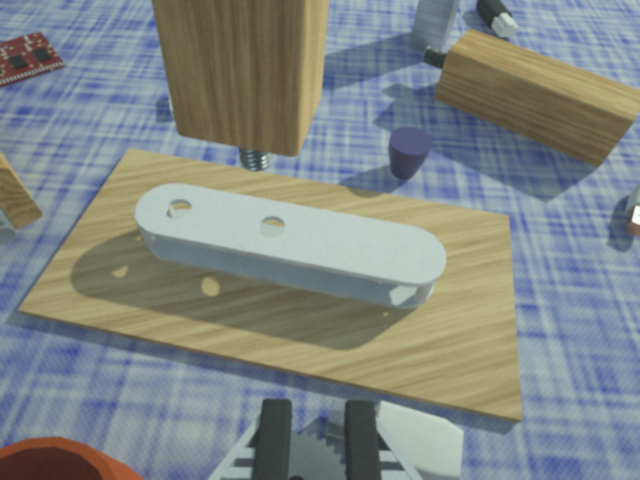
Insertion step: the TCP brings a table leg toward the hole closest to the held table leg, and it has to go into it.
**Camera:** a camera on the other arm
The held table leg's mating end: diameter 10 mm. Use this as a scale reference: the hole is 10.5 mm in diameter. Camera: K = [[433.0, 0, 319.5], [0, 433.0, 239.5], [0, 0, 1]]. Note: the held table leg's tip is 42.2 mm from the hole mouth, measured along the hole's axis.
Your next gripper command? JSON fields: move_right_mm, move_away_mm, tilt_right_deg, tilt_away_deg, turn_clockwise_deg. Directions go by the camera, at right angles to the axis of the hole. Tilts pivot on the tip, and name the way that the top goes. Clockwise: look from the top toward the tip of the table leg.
{"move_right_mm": 3.2, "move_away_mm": 7.6, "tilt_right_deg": -3, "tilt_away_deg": -4, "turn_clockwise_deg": 0}
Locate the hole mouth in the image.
[271, 226]
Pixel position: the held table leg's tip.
[256, 162]
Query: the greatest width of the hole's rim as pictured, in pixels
27
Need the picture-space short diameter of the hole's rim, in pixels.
21
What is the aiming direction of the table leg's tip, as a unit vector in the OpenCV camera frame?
[-0.08, 0.65, 0.76]
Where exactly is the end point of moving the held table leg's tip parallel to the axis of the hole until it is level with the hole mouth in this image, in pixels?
[265, 242]
